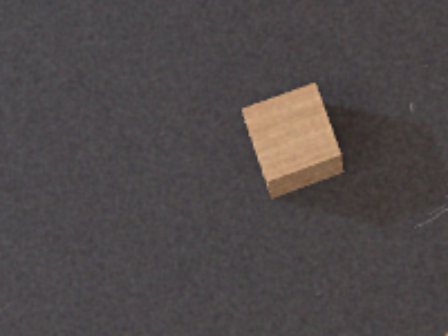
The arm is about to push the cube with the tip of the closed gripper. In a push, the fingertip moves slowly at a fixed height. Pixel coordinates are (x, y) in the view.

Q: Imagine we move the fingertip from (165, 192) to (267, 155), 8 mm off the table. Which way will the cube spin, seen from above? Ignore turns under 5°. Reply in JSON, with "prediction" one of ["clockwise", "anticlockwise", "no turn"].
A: {"prediction": "no turn"}
